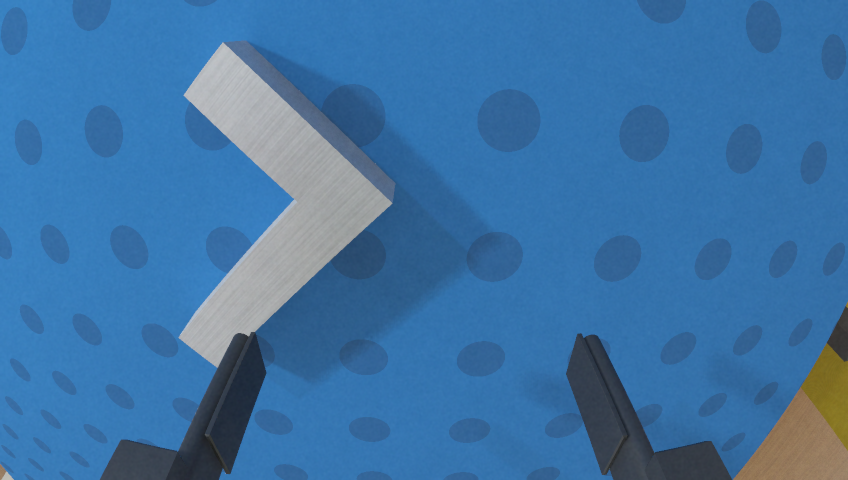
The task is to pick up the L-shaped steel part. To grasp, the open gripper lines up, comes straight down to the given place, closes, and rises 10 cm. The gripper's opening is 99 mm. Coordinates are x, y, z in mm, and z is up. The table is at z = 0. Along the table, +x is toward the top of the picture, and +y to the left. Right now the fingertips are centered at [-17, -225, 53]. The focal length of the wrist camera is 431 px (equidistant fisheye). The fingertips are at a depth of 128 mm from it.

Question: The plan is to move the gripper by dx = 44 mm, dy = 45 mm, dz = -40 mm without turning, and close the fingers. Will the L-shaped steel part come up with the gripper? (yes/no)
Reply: yes
